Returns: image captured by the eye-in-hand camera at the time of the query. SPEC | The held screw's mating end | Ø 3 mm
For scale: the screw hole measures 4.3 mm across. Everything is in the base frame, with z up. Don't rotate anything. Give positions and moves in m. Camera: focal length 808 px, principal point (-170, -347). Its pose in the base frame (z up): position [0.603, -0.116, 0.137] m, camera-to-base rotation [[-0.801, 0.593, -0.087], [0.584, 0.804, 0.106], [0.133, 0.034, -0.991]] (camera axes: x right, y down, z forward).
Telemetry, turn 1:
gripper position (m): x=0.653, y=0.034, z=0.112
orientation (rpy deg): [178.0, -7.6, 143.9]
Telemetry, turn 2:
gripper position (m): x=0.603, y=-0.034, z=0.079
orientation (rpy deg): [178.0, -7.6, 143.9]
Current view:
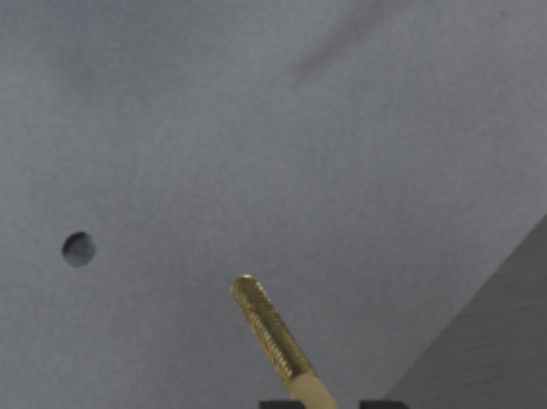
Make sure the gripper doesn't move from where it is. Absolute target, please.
x=0.603, y=-0.034, z=0.079
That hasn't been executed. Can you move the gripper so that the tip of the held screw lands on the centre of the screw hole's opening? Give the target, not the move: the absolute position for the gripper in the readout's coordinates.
x=0.616, y=-0.033, z=0.062
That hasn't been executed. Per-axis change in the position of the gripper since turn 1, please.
x=-0.050, y=-0.068, z=-0.033
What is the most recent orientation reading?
[178.0, -7.6, 143.9]
